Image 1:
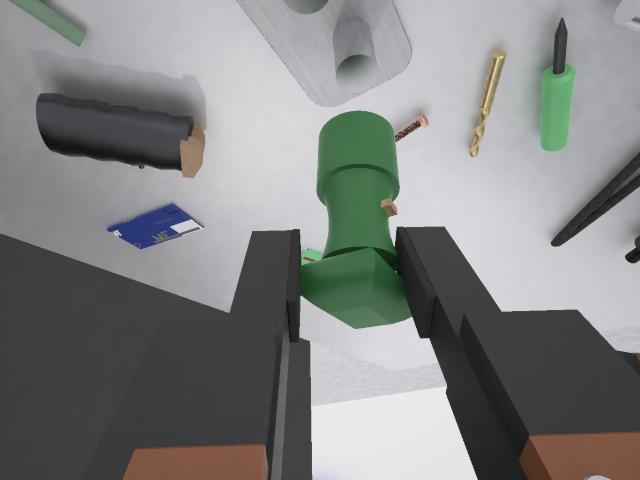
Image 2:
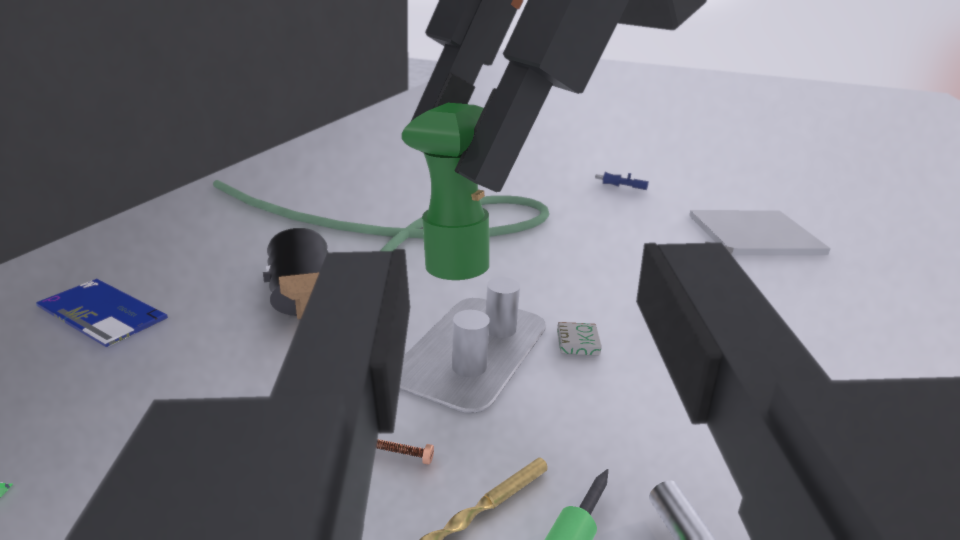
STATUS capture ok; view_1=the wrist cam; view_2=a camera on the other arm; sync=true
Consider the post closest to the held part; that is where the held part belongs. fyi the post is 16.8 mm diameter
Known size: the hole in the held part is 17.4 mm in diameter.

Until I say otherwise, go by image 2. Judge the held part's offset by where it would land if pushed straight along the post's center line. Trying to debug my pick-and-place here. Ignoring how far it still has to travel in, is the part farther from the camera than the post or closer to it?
Closer

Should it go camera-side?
No.

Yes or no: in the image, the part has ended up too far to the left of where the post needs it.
Yes

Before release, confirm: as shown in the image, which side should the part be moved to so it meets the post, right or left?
Right

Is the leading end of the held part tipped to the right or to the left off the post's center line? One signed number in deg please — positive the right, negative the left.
4

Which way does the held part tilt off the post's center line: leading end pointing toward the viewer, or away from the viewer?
toward

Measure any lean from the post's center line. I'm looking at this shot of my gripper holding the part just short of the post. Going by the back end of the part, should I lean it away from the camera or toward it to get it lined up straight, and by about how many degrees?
Toward the camera, 2°
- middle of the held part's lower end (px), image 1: (356,140)
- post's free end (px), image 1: (357,74)
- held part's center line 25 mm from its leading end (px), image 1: (357,194)
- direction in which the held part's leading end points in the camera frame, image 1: [0.03, -0.87, 0.50]
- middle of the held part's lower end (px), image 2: (457,265)
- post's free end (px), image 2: (471,319)
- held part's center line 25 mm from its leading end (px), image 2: (455,211)
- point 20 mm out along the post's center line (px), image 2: (473,281)
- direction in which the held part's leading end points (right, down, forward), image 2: [0.02, 0.90, 0.44]
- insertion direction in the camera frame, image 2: [-0.04, 0.88, 0.47]
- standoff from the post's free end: 28.7 mm
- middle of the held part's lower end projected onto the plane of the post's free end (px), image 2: (455,321)
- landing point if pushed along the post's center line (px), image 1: (350,90)
